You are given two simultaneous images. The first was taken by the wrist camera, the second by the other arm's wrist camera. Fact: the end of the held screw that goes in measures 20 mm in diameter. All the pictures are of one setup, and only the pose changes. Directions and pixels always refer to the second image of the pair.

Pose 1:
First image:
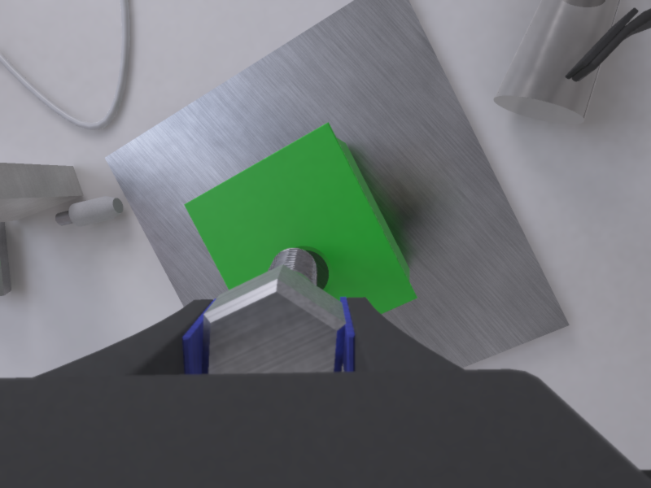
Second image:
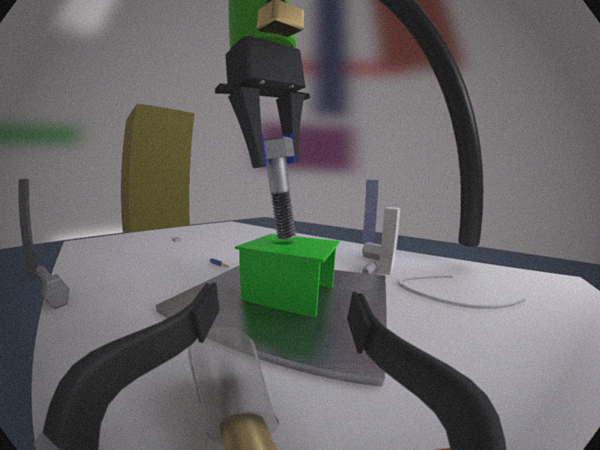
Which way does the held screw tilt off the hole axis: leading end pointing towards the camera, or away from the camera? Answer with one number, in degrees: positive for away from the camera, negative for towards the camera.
+7
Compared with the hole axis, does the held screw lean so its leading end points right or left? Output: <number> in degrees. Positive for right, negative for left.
+10
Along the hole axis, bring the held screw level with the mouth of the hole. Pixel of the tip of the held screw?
(286, 242)

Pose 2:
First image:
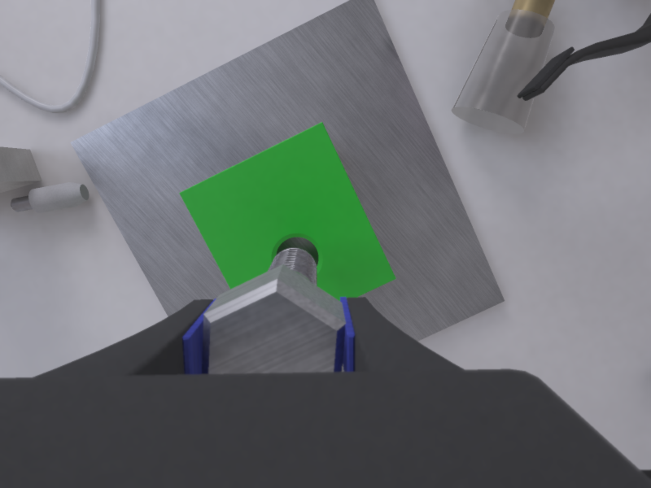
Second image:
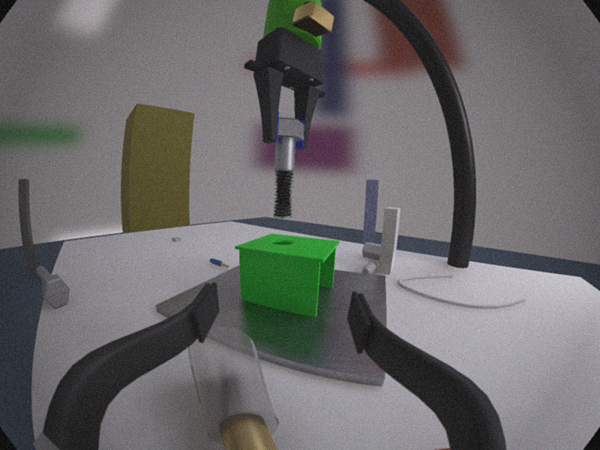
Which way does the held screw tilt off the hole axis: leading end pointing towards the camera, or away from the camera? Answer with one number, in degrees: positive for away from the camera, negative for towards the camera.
0
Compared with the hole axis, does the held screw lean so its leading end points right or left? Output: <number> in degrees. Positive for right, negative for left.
0
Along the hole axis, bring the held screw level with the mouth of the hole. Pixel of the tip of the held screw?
(282, 241)
